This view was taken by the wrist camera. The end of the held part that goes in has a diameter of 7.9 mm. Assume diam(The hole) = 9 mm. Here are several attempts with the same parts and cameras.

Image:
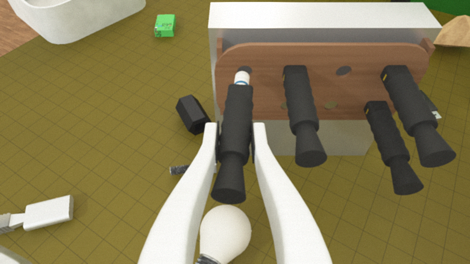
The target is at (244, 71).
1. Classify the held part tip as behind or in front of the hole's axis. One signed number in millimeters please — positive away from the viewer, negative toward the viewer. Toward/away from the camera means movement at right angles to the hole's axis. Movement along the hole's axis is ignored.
-4

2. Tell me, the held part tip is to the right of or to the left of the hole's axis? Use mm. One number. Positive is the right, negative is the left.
-1

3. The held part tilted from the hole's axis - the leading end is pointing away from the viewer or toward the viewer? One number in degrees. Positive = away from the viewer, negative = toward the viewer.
0

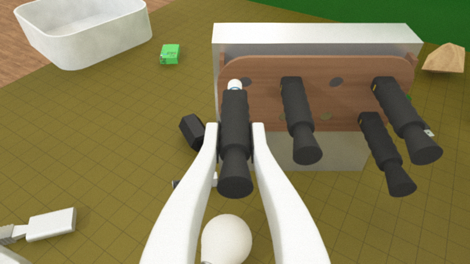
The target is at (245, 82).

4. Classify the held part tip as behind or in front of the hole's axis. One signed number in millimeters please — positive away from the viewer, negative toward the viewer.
-10

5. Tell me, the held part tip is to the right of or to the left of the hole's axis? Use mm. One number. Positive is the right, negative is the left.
-6

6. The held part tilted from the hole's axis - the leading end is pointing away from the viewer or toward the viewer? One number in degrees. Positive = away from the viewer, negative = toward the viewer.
3

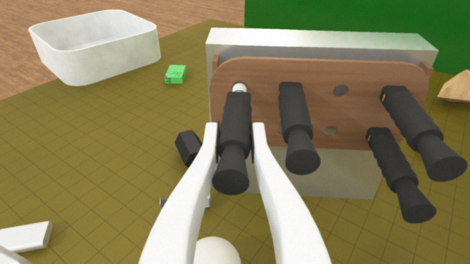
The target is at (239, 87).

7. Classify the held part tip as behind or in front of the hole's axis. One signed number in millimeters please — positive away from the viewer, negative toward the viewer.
0

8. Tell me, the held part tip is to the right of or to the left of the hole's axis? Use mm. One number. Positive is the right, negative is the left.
0

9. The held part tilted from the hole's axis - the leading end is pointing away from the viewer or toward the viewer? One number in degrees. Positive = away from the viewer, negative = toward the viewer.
0

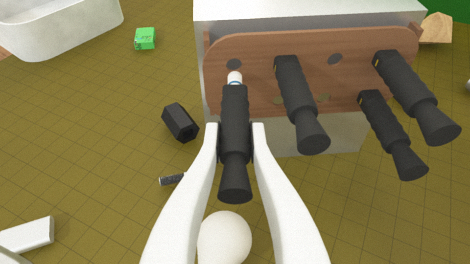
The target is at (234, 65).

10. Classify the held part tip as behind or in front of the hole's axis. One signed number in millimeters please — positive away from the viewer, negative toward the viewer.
4

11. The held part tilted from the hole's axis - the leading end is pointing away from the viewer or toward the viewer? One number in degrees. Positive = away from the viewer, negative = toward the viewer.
-3

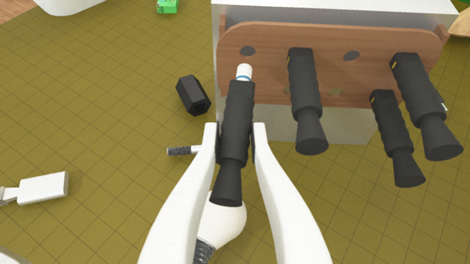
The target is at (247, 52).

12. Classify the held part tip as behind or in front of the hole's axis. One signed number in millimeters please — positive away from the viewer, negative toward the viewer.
1

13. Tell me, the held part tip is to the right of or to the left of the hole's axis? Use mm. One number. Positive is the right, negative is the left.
-1

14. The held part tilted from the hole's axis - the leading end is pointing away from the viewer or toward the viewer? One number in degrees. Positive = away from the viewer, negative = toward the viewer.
-8

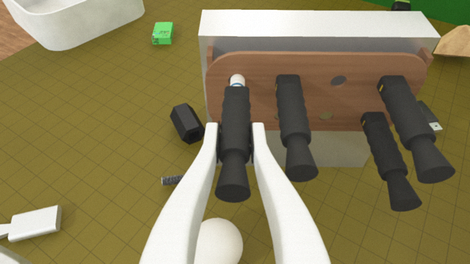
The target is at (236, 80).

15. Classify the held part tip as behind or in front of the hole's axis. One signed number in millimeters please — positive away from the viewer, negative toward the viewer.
-1

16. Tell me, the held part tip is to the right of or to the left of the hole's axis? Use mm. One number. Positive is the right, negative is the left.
1

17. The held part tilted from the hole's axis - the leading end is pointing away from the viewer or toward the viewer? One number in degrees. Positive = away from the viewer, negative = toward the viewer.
2

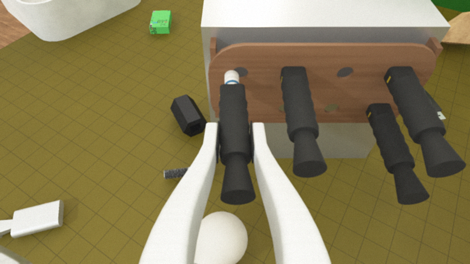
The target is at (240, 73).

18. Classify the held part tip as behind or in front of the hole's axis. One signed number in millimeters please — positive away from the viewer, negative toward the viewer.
1

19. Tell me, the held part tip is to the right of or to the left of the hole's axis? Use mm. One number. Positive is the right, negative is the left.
-5

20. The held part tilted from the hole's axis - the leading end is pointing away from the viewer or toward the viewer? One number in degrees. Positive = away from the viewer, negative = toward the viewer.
0

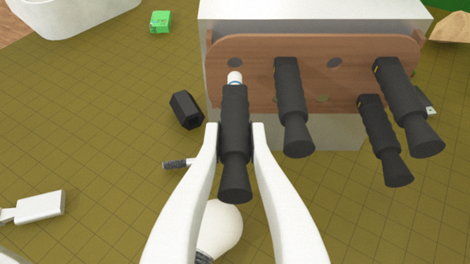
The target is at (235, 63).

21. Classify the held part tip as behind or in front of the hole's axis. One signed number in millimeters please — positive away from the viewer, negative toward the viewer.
0

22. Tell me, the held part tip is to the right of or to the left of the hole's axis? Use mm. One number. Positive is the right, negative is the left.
0

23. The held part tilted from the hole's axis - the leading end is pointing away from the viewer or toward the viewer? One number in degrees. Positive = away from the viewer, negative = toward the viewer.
0
